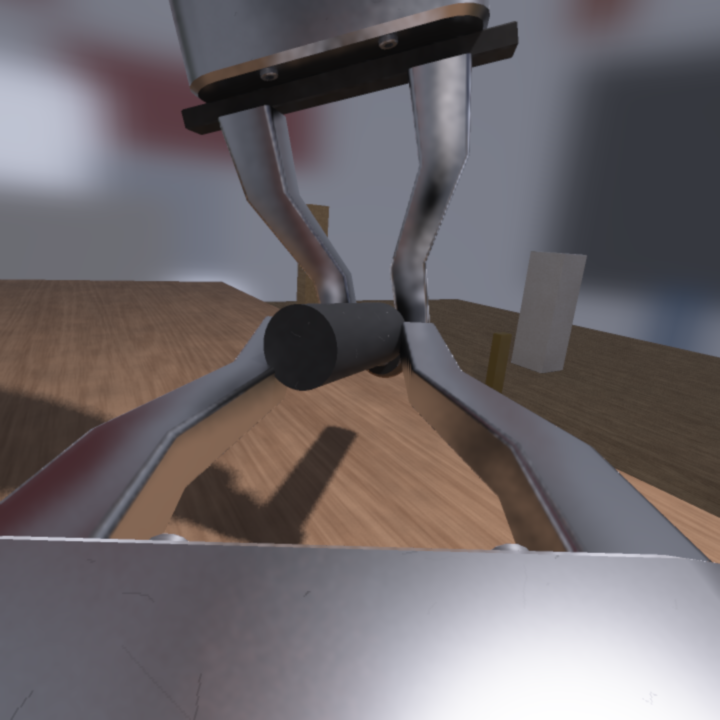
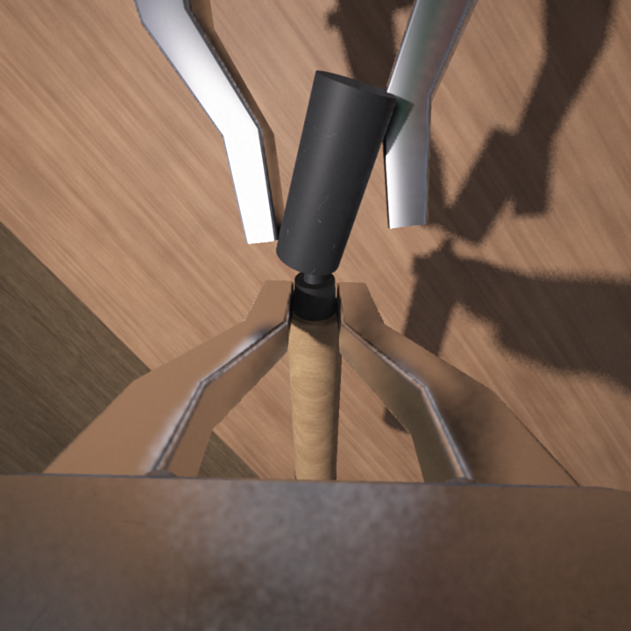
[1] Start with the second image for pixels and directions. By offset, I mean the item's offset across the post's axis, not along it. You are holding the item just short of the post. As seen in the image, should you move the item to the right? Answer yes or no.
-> Yes
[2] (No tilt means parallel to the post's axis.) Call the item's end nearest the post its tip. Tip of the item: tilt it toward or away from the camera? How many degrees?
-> Toward, 3°
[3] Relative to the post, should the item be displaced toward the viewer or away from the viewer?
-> Away from the viewer
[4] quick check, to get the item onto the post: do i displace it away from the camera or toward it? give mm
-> away from the camera, 8 mm
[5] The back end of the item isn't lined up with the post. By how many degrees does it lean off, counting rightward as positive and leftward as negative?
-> +15°
